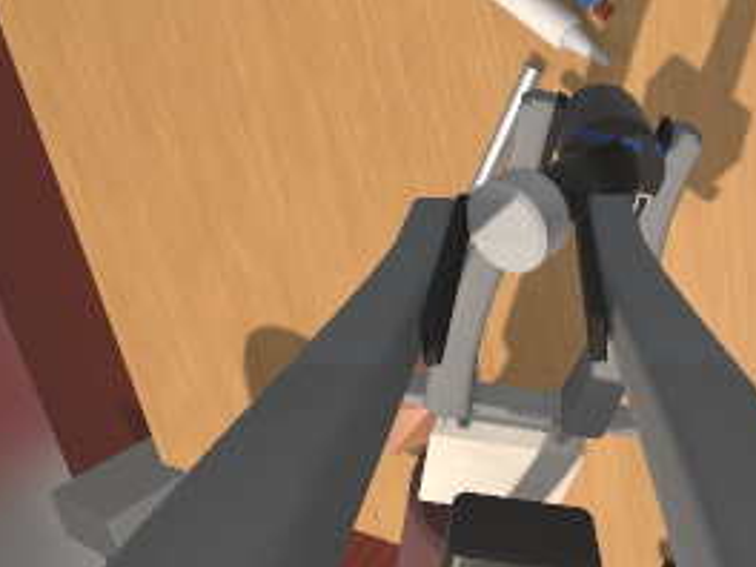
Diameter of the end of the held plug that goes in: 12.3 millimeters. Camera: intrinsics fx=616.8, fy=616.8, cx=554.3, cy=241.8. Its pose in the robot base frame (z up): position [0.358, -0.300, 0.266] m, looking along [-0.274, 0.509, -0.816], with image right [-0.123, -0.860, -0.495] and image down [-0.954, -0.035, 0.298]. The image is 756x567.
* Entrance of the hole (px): (612, 171)
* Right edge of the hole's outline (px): (642, 164)
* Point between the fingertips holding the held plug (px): (522, 209)
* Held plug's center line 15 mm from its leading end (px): (534, 209)
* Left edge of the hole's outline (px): (582, 177)
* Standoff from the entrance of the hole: 6.6 mm
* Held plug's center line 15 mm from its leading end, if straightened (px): (580, 213)
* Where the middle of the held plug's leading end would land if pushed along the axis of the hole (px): (574, 170)
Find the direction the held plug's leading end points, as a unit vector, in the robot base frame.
[0.11, -0.07, -0.99]
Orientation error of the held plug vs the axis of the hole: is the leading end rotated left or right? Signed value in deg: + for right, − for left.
33
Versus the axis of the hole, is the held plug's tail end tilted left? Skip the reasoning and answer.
Yes
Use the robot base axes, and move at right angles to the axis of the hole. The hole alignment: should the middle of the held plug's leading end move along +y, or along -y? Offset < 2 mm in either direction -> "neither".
-y
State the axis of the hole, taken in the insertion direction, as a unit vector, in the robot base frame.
[0.20, 0.49, -0.85]
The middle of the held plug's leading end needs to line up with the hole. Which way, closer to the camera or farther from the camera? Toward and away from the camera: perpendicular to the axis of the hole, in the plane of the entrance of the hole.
Farther
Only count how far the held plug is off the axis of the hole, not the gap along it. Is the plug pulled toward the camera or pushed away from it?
pulled
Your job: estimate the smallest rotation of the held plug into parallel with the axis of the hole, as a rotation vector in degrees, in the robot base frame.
[33, -6, 4]
